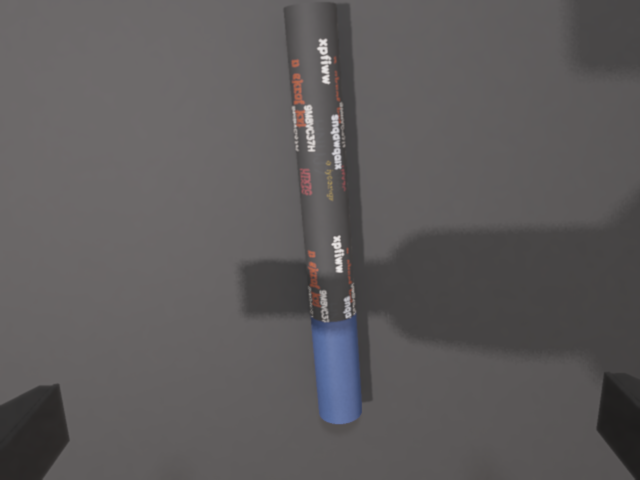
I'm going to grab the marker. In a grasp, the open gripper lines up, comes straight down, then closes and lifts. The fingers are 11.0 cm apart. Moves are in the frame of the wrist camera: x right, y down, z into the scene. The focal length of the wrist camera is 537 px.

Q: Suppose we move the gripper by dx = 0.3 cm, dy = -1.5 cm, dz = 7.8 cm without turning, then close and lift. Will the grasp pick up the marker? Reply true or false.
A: true

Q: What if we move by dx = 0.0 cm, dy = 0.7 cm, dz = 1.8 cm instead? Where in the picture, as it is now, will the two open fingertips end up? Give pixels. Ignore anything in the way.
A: (100, 418) and (561, 409)

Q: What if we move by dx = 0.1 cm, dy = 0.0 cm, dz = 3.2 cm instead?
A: (127, 373) and (541, 364)
